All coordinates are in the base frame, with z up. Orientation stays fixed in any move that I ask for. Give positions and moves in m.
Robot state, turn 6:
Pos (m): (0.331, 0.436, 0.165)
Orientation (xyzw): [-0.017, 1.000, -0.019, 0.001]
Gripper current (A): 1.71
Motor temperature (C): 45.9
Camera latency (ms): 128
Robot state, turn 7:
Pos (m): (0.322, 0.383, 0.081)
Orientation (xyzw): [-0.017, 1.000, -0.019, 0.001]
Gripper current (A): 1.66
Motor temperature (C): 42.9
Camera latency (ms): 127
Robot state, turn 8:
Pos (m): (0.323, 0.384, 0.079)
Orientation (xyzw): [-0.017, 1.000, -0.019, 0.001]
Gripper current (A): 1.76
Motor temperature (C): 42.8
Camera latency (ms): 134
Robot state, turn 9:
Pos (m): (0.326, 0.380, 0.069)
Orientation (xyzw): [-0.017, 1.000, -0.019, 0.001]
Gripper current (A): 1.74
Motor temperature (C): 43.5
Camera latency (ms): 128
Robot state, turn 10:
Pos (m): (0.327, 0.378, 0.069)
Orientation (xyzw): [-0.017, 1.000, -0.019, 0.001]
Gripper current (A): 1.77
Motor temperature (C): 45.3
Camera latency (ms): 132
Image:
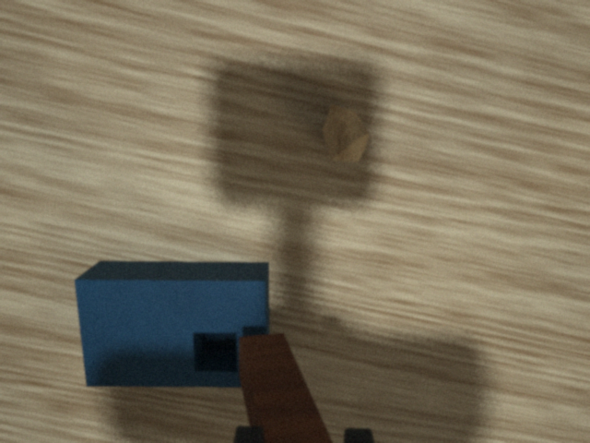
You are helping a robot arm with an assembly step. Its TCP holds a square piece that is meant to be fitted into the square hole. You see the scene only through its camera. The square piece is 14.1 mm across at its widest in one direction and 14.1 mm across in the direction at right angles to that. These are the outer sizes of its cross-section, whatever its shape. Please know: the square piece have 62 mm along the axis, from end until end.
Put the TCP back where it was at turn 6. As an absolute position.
(0.331, 0.436, 0.165)

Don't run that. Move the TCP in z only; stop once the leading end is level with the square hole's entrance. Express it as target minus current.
(0.000, 0.000, -0.008)

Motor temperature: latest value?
45.3 C

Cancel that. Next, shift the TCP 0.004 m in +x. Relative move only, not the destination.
(0.004, 0.000, 0.000)
